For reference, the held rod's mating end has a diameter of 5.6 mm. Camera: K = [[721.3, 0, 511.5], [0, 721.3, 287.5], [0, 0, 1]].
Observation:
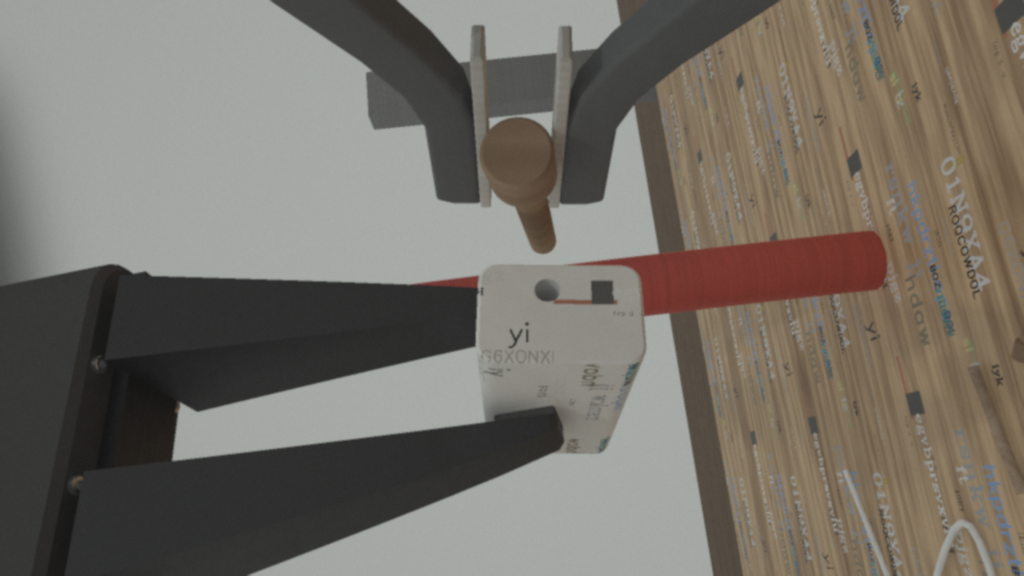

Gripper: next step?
Tilt the held rod's back end 4 degrees right and 20 degrees to the far side, pivoting on its leading end. Move the held rod 2 mm right and 1 mm to the near side. Then push it straight in.
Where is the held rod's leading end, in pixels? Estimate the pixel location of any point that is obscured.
[542, 241]
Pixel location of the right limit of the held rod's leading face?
[556, 241]
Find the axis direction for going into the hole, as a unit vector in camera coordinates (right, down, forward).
[0.00, 0.47, 0.88]
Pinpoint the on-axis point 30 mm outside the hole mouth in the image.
[553, 217]
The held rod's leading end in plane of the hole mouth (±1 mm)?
no
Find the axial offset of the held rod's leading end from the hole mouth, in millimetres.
19 mm
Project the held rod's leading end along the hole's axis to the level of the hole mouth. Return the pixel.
[540, 285]
